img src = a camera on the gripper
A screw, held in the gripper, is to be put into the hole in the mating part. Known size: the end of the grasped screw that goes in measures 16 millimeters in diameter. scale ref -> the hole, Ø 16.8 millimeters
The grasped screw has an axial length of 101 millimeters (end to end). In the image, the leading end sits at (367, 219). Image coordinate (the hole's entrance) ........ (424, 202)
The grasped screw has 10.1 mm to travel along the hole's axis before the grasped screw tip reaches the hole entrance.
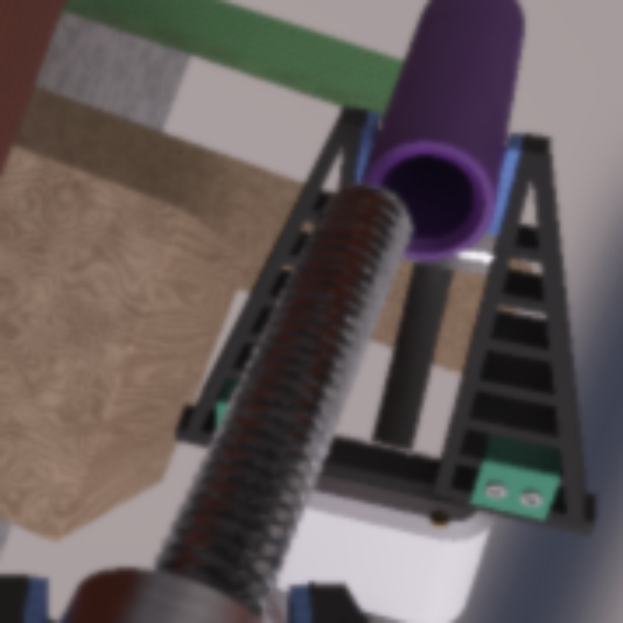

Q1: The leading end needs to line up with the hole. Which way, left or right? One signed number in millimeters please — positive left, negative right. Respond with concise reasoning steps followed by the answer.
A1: Leading end at (367, 219), hole at (424, 202)
Gap along the axis ≈ 10.1 mm
Pushed straight in, it lands at (376, 192)
Its miss has a component of 48.9 px left
Scale that way ≈ 5.74 px/mm
Offset = 48.9 / 5.74 = 8.5 mm
Final answer: -8.5

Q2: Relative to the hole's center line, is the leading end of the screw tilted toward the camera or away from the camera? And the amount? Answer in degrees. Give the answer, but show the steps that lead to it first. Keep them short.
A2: If it were straight, the screw would be seen about 30° from end-on
It's seen about 40° from end-on
Its tail end leans 40 - 30 = 10° away from the camera, so its leading end points toward the camera
Final answer: Toward, 10°
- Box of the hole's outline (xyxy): [376, 159, 473, 244]
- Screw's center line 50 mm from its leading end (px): (277, 428)
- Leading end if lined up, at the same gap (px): (416, 230)
